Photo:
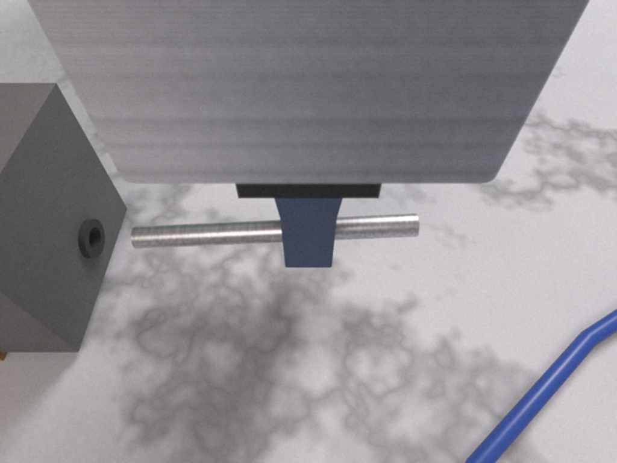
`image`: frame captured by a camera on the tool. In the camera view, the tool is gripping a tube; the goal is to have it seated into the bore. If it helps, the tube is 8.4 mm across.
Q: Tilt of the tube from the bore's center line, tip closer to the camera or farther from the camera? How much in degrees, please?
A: 3° farther
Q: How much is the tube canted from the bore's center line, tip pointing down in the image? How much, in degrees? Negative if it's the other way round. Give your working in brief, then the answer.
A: Tip at [136, 237]
50 mm back along its center line: [269, 231]
If it were straight, that would be at [270, 237]
The difference has a component of 5.9 px up in the image
At about 2.71 px/mm, that's 5.9 / 2.71 = 2.2 mm
Its back end leans asin(2.2 / 50) = 3° that way, so its tip points down in the image
=> +3
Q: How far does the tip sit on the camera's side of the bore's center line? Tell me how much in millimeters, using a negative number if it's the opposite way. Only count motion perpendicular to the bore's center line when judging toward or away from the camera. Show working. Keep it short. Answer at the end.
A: Tip at [136, 237], bore at [95, 238]
Gap along the axis ≈ 19.2 mm
Pushed straight in, it lands at [84, 237]
Its miss has a component of 10.5 px closer to the camera
Scale that way ≈ 1.4 px/mm
Offset = 10.5 / 1.4 = 7.5 mm
=> +7.5
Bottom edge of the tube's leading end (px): [136, 248]
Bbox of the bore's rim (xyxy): [89, 227, 101, 250]
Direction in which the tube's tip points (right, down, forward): [-1.00, 0.04, 0.05]
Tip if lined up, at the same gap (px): [144, 238]
